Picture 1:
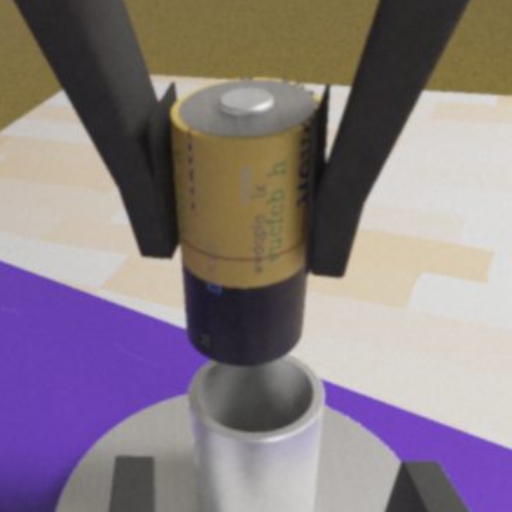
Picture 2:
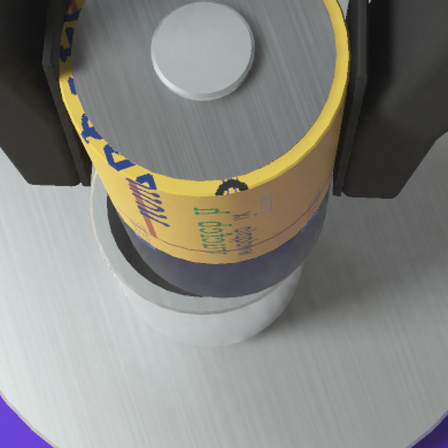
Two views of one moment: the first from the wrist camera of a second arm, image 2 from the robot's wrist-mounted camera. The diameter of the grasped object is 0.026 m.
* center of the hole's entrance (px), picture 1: [254, 390]
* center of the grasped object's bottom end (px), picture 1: [243, 328]
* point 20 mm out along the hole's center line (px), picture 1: [254, 324]
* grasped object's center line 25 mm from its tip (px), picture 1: [244, 231]
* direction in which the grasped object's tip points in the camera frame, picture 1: [0.10, 0.70, 0.70]
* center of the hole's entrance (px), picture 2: [203, 201]
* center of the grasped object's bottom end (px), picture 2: [224, 197]
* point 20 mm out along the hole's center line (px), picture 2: [199, 165]
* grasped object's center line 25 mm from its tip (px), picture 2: [216, 138]
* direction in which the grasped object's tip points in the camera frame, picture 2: [0.01, 0.22, 0.97]
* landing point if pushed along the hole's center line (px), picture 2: [225, 223]
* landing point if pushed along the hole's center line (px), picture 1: [244, 380]
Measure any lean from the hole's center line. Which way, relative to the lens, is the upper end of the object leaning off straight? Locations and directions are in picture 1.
Toward the lens
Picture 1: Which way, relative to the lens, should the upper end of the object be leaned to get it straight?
Away from the lens
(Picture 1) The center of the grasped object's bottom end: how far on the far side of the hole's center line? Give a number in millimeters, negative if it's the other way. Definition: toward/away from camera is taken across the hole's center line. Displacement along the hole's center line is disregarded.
3.8
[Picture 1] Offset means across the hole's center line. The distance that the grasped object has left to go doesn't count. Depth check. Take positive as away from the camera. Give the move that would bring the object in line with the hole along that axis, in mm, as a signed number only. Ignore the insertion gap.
-3.8
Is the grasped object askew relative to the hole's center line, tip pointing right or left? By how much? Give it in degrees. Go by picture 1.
left, 1°
